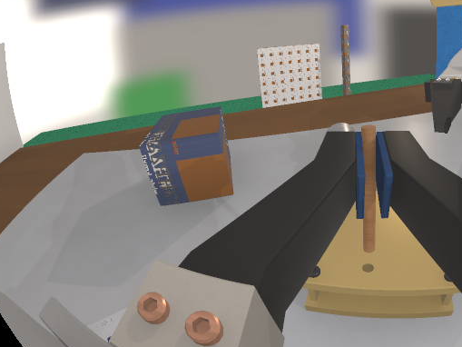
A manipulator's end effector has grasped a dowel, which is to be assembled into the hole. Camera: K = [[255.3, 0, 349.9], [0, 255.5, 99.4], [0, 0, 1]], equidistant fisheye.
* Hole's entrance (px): (368, 267)
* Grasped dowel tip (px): (369, 249)
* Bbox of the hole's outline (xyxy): [362, 263, 373, 272]
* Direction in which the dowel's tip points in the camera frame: [0.03, 0.99, 0.16]
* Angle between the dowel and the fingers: 100°
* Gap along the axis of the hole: 12.1 mm
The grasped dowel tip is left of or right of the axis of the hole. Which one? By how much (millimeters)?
0.3 mm right
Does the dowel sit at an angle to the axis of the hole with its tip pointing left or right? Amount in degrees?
1° right
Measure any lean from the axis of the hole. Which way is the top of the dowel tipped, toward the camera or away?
away
